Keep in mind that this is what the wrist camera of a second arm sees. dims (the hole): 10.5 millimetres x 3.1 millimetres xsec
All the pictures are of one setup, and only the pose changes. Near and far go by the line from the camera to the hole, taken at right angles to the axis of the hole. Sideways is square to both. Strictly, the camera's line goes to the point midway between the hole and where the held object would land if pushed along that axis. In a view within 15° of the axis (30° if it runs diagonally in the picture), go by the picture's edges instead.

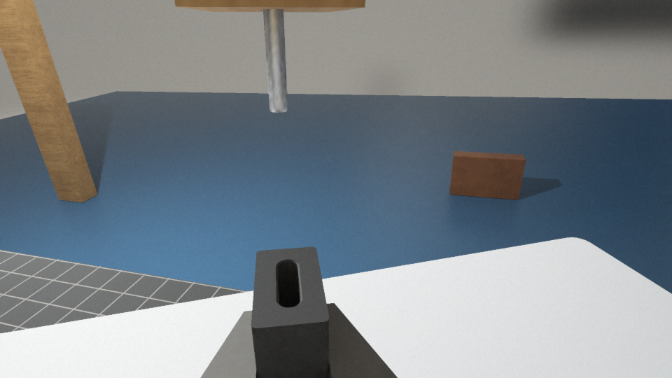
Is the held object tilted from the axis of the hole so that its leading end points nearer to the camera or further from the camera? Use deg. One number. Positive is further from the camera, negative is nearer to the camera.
0
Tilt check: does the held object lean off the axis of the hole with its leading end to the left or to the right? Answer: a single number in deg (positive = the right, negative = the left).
0
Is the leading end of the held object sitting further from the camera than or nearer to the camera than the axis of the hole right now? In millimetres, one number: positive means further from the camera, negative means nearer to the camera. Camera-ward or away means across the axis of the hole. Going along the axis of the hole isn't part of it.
0.0
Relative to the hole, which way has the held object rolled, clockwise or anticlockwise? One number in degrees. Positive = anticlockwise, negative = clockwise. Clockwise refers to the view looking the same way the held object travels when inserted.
0

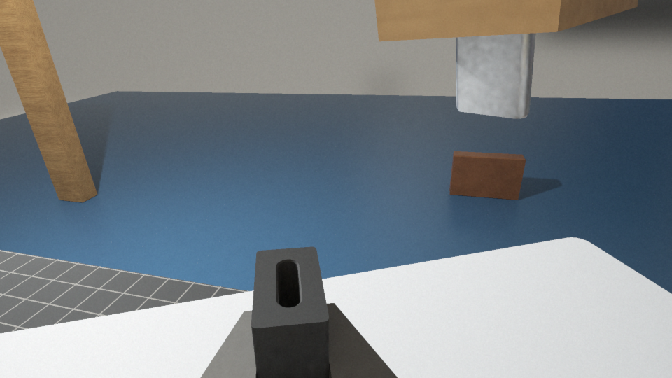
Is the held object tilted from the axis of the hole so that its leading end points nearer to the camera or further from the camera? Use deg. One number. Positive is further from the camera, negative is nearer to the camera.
2
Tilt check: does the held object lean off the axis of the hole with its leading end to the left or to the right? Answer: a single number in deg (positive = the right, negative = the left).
9
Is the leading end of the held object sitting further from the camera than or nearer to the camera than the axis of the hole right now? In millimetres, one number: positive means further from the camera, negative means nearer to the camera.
5.8
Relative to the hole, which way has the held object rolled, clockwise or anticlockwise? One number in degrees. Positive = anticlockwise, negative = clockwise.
28

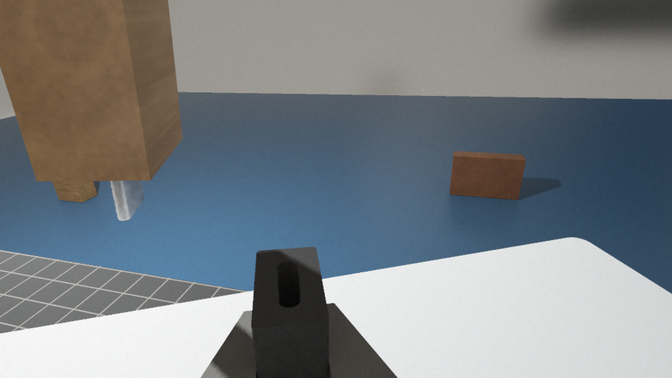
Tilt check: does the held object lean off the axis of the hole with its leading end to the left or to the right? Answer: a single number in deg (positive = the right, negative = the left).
-3
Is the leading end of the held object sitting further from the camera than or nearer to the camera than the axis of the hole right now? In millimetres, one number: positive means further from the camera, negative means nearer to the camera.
24.9
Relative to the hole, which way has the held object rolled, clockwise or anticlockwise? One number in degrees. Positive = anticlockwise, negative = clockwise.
0
